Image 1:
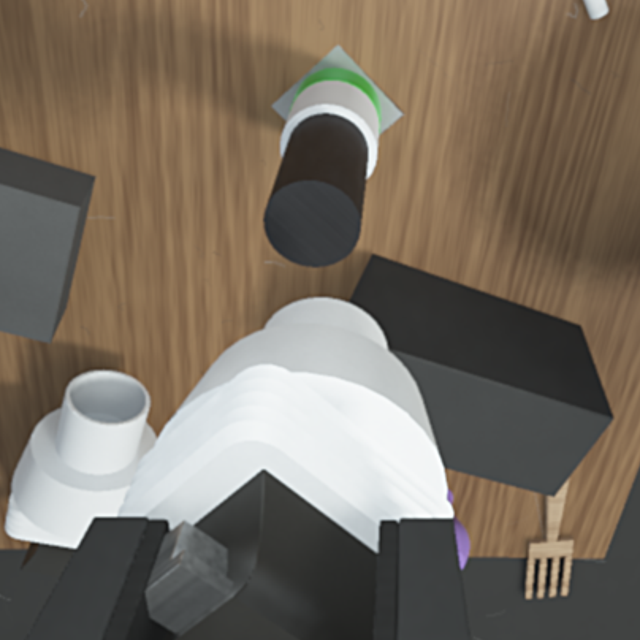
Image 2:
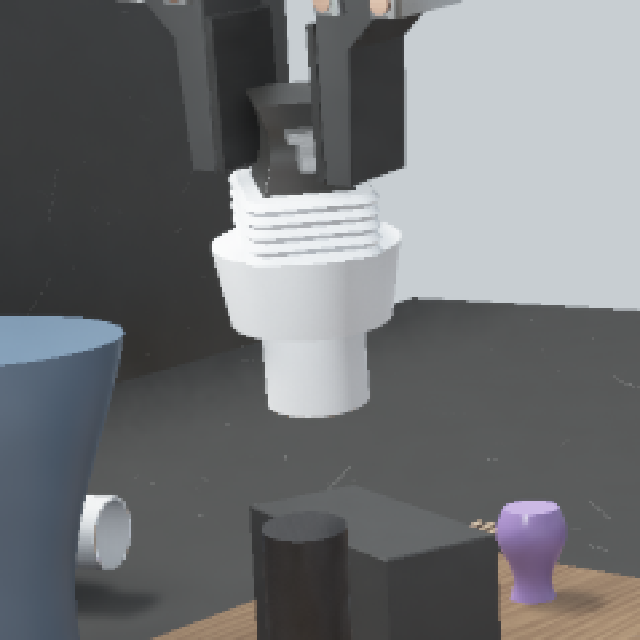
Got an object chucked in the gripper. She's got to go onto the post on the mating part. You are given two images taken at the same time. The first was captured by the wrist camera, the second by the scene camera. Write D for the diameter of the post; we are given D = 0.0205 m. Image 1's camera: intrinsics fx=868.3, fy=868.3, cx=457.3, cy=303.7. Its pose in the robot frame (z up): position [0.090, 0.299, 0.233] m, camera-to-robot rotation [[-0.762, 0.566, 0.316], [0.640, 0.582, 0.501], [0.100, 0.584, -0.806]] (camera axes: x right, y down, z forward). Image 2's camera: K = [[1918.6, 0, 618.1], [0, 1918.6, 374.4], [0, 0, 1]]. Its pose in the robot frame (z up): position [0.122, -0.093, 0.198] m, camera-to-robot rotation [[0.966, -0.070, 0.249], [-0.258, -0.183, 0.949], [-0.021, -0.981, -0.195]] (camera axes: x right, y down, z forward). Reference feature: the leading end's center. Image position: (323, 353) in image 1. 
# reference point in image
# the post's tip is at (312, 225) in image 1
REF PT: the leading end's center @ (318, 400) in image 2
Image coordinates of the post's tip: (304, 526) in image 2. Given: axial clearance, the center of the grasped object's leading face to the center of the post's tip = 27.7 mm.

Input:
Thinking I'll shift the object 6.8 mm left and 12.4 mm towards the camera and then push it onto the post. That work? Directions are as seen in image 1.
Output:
Not yet. Tilt the object's rear end 3° away from the camera, pivoting on its leading end. Then make that move, and guide it straight on.
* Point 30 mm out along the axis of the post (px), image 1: (296, 300)
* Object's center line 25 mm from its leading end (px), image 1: (309, 432)
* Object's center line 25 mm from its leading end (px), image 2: (311, 303)
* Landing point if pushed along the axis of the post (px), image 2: (323, 506)
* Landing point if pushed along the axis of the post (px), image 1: (334, 280)

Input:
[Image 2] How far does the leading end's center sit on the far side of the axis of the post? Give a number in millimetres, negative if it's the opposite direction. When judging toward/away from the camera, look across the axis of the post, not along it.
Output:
13.3

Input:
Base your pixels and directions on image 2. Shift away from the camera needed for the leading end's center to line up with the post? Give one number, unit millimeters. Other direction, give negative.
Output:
-13.3
